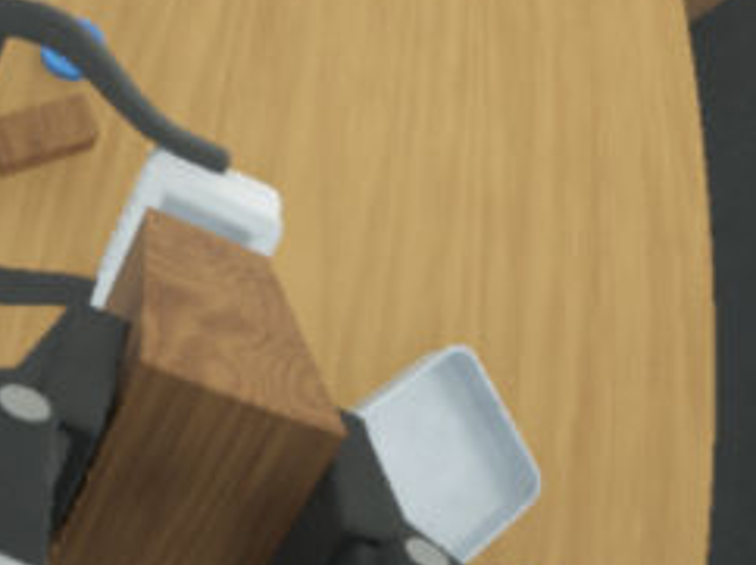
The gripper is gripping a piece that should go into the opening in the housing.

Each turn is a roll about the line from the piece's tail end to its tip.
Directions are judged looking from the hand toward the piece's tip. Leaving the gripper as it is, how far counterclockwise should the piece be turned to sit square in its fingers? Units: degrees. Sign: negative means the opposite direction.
0
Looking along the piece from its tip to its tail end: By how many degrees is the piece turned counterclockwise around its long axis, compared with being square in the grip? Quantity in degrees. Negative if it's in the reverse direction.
0
